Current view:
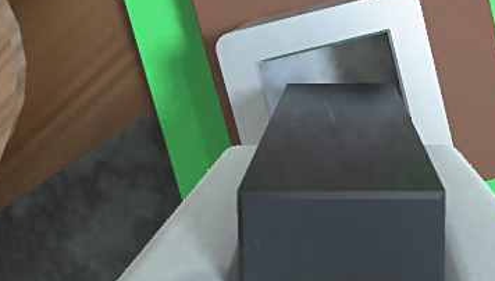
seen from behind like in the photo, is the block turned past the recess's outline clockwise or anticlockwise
clockwise
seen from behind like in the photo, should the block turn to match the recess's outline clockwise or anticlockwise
anticlockwise
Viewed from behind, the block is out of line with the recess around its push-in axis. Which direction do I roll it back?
Counterclockwise
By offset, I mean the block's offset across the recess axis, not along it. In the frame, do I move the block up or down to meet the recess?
up
